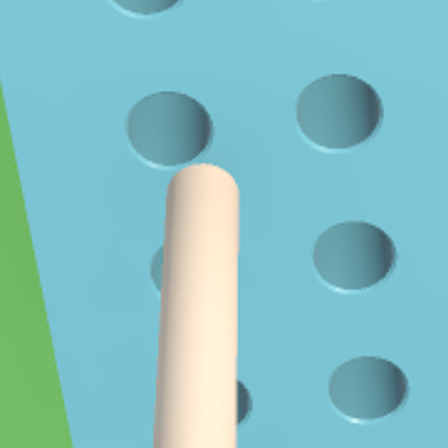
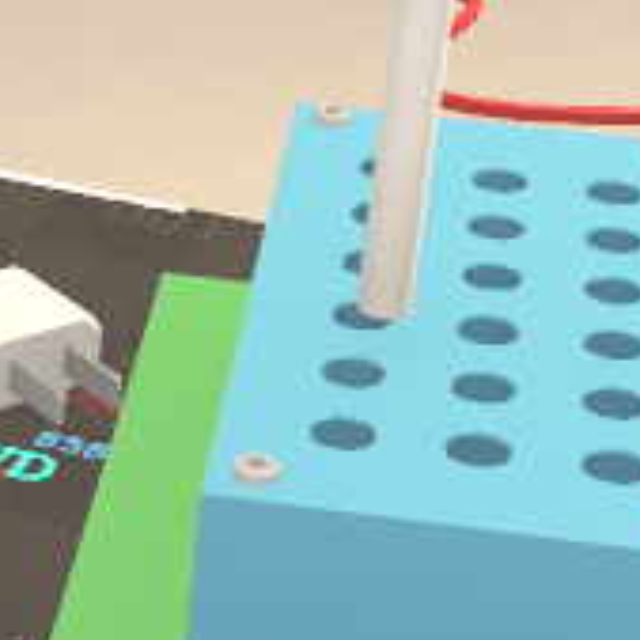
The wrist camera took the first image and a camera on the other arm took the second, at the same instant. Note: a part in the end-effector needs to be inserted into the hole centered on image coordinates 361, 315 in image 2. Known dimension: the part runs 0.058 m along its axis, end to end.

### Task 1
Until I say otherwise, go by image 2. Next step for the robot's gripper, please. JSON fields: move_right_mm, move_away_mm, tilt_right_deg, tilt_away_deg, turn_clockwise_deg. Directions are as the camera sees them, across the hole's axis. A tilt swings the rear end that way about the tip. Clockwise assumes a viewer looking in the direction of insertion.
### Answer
{"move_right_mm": -2.5, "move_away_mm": 4.8, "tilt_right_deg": 0, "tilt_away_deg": 0, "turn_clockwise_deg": 0}

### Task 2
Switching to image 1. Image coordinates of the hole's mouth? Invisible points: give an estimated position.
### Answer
[168, 131]

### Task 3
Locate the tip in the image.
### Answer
[202, 195]

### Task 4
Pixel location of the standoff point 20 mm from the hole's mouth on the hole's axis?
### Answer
[162, 252]

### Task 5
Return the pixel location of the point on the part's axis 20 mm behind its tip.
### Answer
[198, 320]

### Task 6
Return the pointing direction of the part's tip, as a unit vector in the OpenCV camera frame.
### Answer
[0.01, -0.63, 0.78]

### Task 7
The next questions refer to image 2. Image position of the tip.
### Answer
[383, 307]

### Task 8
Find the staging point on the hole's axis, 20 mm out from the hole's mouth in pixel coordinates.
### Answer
[381, 164]

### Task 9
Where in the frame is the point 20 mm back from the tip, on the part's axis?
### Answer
[404, 153]

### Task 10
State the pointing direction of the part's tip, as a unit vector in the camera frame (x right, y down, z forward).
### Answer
[-0.03, 0.83, 0.56]

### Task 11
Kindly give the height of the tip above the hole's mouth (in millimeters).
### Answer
4 mm

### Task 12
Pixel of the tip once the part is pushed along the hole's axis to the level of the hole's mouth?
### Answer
[379, 334]

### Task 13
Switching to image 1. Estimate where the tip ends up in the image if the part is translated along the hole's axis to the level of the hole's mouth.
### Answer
[203, 174]

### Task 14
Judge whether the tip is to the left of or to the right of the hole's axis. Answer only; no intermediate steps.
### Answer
right

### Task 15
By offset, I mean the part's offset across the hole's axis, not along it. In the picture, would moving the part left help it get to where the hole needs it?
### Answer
Yes
